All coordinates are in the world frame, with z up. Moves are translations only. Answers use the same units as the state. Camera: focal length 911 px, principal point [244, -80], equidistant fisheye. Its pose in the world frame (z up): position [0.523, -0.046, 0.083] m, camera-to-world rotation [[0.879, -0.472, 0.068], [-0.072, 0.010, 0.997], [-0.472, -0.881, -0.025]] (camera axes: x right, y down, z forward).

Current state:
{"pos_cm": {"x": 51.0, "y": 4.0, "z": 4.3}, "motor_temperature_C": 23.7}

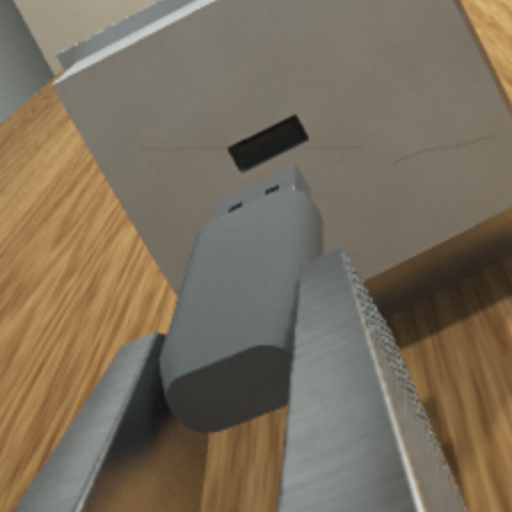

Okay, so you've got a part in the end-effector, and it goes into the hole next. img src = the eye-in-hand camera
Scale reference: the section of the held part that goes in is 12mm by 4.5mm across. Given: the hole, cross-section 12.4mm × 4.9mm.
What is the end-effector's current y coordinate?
4.0 cm

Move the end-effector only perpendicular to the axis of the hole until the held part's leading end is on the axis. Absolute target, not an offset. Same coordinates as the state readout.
{"x": 51.0, "y": 4.0, "z": 4.3}
